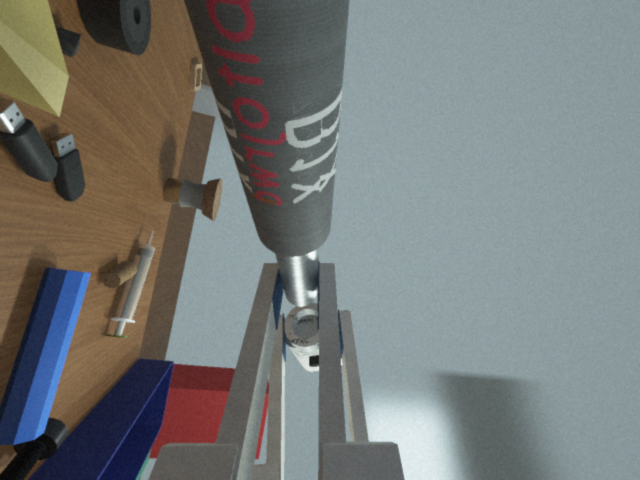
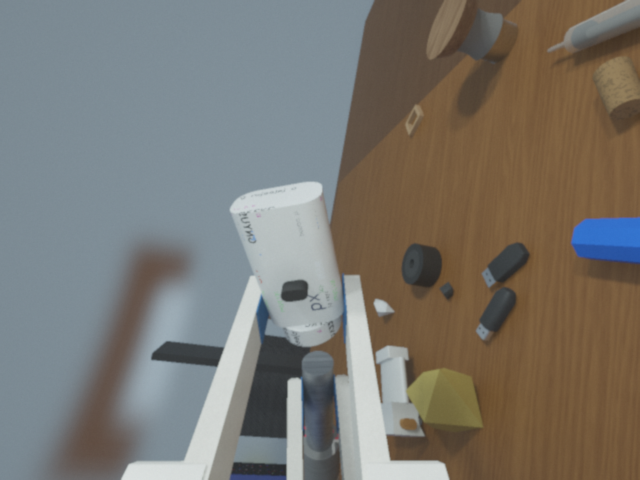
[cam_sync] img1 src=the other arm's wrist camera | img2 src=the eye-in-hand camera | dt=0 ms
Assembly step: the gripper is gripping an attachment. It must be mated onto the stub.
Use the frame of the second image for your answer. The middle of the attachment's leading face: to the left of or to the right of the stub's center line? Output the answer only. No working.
Left

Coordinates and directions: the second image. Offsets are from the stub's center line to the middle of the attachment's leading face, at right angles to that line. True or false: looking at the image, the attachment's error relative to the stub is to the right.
False

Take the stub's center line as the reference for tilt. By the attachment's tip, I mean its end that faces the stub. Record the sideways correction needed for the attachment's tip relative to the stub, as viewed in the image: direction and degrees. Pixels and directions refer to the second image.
Left, 10.0°

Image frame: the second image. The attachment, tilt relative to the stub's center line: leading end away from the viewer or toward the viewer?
Away

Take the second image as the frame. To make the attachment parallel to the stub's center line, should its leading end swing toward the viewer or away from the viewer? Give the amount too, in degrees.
Toward, 7.3 degrees

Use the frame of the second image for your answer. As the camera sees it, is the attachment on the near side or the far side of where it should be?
the near side

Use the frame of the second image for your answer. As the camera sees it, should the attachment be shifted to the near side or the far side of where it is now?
the far side

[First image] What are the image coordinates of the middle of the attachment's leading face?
(306, 323)

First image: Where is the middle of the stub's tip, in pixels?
(301, 290)

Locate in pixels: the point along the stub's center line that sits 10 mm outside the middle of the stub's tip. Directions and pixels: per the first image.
(302, 297)

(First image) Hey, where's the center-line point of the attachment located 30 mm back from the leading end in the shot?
(316, 342)

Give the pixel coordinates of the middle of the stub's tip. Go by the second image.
(317, 362)

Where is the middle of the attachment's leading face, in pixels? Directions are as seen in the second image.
(312, 322)

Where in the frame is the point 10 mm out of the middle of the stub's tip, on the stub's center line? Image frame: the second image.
(317, 346)

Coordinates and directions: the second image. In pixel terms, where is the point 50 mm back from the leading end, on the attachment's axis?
(281, 214)

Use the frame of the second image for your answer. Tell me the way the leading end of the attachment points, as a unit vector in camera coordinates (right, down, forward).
[0.18, 0.85, 0.50]

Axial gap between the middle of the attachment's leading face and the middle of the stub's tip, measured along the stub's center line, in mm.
28.9 mm

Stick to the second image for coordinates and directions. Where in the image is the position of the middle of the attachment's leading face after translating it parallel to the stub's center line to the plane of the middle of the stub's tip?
(314, 374)

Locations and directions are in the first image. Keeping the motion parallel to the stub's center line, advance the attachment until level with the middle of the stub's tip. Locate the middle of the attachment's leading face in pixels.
(305, 305)
